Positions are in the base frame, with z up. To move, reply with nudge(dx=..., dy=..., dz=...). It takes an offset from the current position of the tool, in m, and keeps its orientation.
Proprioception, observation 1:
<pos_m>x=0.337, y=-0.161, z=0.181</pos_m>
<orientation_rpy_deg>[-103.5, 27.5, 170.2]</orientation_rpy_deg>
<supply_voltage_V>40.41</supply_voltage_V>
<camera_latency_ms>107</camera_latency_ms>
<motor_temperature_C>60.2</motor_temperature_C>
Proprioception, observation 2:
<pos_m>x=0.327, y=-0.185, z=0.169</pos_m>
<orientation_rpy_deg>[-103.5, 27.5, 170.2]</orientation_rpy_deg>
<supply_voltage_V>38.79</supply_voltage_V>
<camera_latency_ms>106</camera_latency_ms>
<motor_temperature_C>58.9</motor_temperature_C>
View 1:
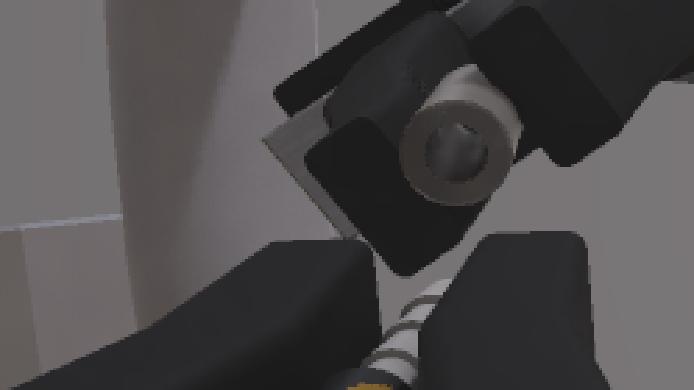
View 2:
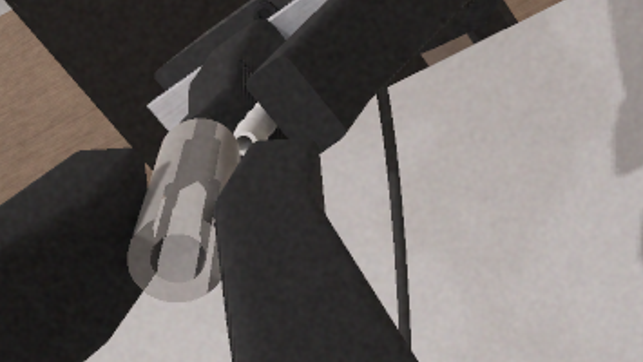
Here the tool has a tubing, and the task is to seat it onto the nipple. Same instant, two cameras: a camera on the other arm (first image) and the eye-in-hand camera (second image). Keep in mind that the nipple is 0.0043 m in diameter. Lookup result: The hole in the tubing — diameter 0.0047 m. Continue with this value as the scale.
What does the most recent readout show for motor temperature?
58.9 C
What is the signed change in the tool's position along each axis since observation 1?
x=-0.010, y=-0.024, z=-0.012
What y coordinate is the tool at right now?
-0.185 m
